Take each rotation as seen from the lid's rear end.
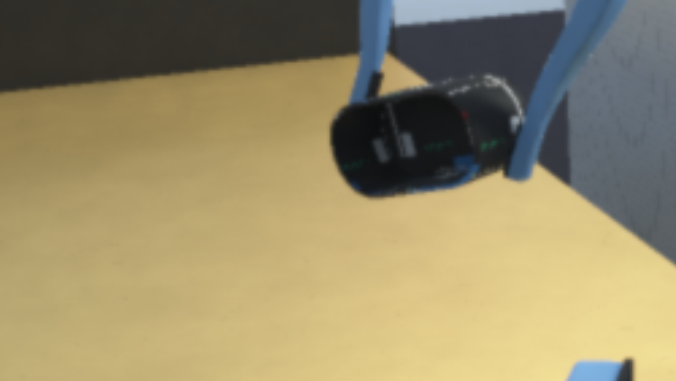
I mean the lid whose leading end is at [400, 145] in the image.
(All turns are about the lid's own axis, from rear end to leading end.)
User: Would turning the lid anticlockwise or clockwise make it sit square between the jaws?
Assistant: Anticlockwise
